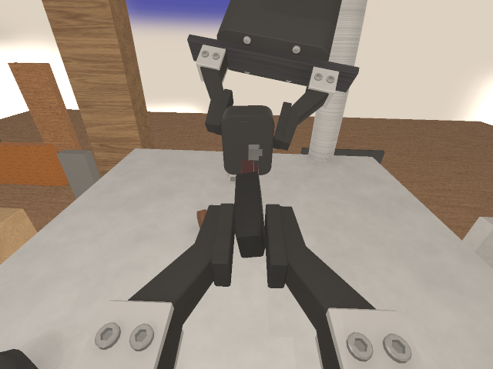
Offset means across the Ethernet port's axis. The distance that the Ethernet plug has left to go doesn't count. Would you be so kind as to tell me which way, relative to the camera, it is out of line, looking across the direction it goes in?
Toward the camera

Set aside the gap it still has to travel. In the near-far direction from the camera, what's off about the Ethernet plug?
It's too near the camera.

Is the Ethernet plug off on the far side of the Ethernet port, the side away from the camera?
No

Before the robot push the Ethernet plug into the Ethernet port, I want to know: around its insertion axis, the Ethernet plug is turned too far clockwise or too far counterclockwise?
Too far counterclockwise

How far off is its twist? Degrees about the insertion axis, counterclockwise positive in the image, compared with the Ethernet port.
+8.2

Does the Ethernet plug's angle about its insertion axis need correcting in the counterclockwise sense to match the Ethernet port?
No.

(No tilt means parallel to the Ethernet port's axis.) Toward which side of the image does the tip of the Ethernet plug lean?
Left

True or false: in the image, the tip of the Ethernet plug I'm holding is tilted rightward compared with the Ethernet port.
False

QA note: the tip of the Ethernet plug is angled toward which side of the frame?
Left

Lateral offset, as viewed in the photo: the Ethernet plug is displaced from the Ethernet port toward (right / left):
Left

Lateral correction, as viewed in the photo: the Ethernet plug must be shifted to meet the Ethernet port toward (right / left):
Right
